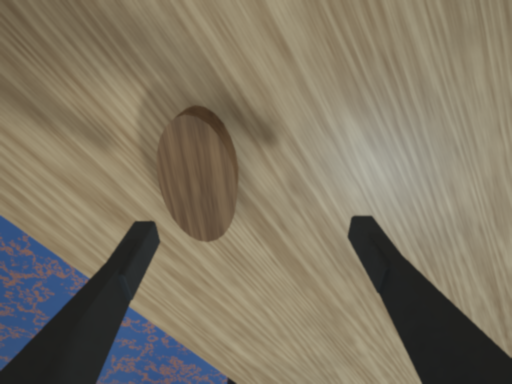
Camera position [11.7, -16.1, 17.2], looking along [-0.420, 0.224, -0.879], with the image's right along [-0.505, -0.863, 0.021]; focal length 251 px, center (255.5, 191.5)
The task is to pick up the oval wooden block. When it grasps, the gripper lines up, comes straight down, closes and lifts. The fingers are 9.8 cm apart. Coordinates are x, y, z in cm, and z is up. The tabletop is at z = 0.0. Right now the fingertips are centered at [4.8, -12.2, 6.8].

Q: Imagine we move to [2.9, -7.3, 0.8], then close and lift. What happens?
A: It slips out as the fingers close.

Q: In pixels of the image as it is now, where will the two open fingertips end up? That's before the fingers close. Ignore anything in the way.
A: [150, 227] and [273, 224]

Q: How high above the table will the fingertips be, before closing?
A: 0.8 cm
